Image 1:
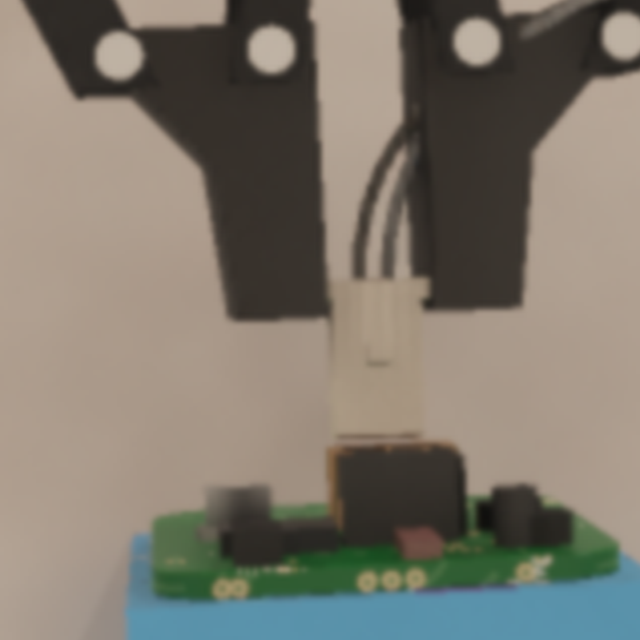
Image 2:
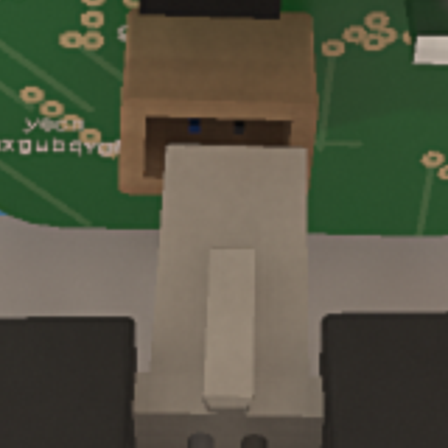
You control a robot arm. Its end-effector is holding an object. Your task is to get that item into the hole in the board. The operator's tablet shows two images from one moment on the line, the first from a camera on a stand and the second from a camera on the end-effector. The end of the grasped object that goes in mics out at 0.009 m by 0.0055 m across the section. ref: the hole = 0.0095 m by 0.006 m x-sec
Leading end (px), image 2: [236, 167]
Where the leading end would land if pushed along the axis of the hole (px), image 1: [377, 447]
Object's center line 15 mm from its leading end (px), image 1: [373, 289]
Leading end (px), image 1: [377, 438]
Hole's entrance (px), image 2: [216, 149]
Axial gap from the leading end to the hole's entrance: 0.9 mm
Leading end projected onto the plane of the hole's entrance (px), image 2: [236, 154]
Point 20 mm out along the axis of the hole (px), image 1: [381, 248]
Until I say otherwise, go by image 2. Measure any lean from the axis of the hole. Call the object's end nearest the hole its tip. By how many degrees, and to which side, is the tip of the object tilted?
2.1° to the right
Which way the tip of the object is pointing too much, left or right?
It points too much to the right.
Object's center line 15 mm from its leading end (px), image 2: [228, 423]
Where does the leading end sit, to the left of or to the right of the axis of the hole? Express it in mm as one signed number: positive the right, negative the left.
1.3
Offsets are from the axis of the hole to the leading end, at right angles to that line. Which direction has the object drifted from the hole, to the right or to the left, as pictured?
It has drifted to the right.
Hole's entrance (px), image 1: [391, 446]
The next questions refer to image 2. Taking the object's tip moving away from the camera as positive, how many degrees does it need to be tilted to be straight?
6.3°
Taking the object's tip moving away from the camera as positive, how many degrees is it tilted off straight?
-6.3°
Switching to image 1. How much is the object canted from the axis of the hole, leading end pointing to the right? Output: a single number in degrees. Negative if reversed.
-1.2
